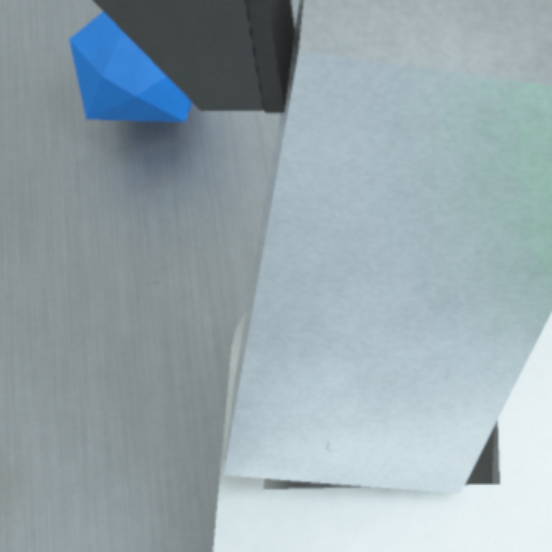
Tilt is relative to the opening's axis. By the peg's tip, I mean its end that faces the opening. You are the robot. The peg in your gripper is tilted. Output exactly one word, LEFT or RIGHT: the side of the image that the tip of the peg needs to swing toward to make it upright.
RIGHT
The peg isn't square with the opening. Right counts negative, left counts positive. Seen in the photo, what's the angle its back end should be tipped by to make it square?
12.8°
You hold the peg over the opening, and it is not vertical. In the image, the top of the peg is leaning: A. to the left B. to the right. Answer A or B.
B
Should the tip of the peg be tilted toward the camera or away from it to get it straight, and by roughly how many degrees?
Away from the camera, 2.6°
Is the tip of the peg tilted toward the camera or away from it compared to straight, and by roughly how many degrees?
Toward the camera, 2.6°
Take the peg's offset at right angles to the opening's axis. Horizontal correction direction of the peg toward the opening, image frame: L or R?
R
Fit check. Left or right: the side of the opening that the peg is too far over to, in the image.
Left
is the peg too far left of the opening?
yes
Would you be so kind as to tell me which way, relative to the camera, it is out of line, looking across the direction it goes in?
Toward the camera
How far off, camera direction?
1 mm too close to the camera.
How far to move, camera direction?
1 mm away from the camera.
